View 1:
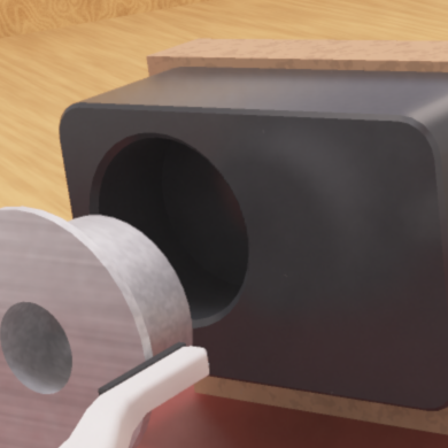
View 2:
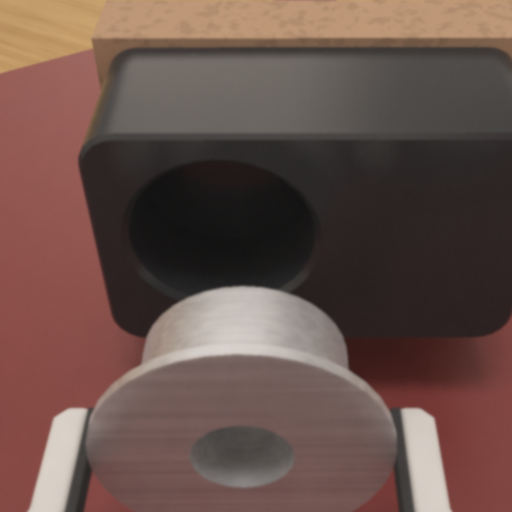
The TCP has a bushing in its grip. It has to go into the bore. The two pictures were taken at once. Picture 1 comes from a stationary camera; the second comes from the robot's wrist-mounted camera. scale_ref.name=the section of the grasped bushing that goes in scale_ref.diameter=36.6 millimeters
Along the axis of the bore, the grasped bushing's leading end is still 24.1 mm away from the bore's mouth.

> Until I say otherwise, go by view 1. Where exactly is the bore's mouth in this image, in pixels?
(167, 232)
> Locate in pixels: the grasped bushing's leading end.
(112, 312)
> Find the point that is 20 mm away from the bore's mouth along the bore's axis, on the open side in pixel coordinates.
(99, 264)
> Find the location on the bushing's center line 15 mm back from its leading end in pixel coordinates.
(57, 338)
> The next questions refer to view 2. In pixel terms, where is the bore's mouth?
(222, 241)
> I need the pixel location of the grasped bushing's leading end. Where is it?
(245, 360)
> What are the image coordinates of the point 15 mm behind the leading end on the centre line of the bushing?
(243, 429)
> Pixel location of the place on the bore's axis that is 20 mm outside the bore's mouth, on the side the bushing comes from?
(215, 316)
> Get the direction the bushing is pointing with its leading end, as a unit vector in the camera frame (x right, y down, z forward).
[-0.01, -0.64, 0.77]
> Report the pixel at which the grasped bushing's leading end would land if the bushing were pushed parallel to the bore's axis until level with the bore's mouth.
(249, 268)
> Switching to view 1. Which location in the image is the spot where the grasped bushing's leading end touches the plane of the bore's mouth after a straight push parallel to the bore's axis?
(193, 270)
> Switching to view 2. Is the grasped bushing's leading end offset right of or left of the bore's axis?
Right
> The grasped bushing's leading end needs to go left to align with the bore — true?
Yes
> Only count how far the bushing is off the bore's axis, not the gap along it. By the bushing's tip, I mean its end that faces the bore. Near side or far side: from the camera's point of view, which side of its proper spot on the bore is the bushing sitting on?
Far side
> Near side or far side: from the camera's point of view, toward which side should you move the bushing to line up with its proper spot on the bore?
Near side
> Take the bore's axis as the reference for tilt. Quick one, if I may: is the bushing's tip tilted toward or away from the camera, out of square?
Away
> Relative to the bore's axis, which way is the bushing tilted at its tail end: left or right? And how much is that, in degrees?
0.3° right
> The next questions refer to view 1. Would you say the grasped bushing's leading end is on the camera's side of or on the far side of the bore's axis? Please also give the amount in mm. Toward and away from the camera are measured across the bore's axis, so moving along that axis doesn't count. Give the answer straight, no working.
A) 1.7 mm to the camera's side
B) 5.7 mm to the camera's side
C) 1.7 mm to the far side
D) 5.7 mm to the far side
A
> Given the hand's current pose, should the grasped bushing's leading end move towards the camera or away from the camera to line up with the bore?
Away
